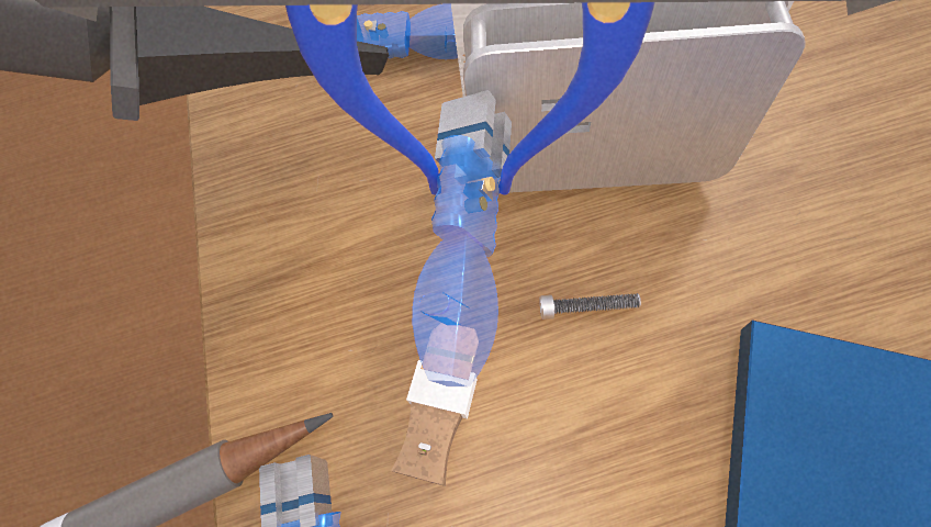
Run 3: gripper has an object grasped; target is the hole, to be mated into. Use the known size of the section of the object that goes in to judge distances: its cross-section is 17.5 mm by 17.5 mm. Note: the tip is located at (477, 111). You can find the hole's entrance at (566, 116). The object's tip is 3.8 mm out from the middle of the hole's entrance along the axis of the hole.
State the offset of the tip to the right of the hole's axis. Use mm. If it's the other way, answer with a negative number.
-30.3
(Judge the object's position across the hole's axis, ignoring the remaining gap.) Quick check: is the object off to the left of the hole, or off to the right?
It's off to the left.
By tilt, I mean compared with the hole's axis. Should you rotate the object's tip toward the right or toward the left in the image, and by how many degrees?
Toward the left, 6°
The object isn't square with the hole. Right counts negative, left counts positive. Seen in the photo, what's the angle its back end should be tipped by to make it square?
-6°
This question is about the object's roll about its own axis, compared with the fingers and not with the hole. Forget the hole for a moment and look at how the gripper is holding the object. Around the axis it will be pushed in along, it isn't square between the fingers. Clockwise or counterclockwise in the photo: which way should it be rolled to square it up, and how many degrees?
clockwise, 28 degrees
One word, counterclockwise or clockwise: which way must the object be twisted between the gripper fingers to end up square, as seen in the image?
clockwise
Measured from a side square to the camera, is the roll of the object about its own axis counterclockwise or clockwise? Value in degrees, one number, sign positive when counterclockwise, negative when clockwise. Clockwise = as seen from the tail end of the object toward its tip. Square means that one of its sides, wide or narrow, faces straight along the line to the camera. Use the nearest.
31
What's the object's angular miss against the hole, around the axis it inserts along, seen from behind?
24 degrees counterclockwise
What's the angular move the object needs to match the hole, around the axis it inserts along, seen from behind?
24 degrees clockwise
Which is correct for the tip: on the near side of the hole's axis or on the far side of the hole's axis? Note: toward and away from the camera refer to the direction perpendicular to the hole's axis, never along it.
near side
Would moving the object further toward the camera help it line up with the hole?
No
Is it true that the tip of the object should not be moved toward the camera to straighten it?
Yes
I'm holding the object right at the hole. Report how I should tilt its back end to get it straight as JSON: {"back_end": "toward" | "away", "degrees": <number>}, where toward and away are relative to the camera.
{"back_end": "toward", "degrees": 5}
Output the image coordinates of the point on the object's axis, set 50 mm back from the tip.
(463, 247)
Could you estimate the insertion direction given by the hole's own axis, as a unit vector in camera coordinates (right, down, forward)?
[-0.01, -0.90, 0.44]
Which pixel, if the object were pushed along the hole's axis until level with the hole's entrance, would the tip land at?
(477, 102)
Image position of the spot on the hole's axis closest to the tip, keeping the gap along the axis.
(567, 124)
